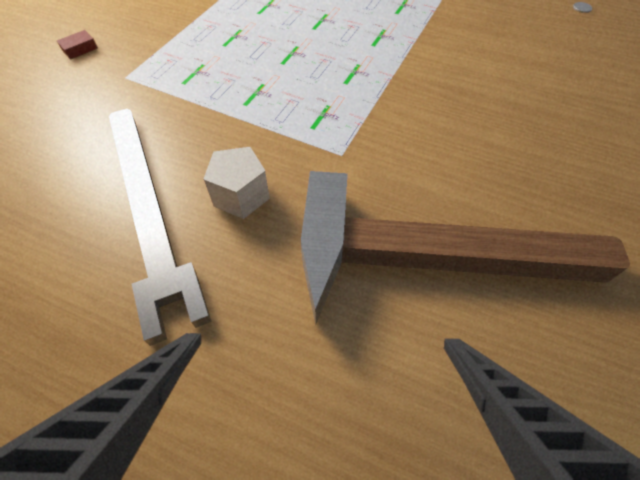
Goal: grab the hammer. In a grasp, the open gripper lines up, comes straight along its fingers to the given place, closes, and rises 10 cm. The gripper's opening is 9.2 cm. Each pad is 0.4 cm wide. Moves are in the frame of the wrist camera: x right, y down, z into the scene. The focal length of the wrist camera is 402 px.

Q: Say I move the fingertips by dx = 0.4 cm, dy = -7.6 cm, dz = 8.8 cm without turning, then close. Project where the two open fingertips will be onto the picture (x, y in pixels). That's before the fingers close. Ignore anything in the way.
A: (251, 176) and (405, 178)

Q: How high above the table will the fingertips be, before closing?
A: 3.9 cm

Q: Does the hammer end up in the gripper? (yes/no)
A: no

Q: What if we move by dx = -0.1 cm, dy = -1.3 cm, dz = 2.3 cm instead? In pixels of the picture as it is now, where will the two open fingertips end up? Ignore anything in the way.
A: (214, 296) and (424, 300)

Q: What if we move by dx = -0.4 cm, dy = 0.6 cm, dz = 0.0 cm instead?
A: (191, 353) and (434, 358)

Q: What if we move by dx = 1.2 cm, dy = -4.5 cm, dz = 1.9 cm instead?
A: (241, 223) and (458, 227)

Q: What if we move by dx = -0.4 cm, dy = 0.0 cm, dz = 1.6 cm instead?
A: (203, 329) and (422, 333)

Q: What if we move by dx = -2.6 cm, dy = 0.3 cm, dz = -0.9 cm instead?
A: (121, 354) and (378, 359)

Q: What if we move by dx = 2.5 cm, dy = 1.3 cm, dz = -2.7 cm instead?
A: (254, 399) and (548, 406)

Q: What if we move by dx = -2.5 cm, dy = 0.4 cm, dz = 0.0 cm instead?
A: (137, 350) and (378, 355)

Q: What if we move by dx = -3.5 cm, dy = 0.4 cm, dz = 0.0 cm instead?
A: (109, 349) and (351, 354)
